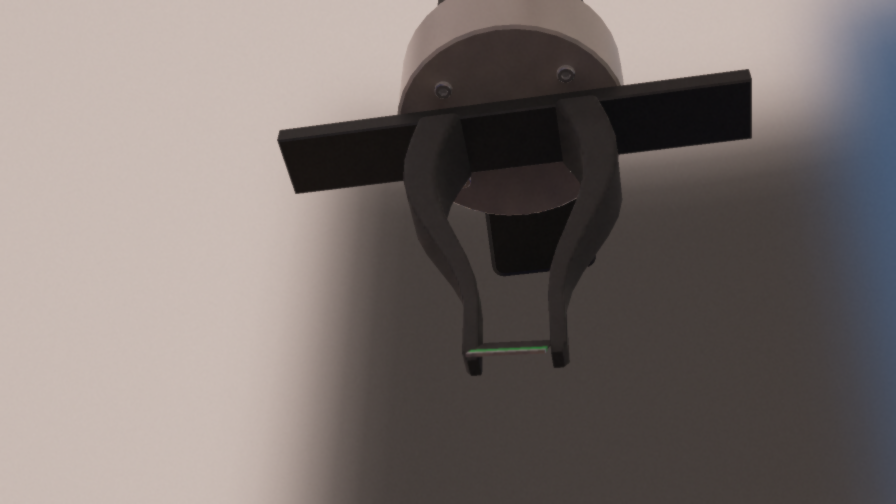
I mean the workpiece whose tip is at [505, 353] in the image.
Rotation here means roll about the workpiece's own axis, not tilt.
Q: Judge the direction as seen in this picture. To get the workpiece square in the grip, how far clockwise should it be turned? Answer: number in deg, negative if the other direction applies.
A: -3
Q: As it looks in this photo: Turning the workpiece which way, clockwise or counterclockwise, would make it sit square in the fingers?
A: counterclockwise
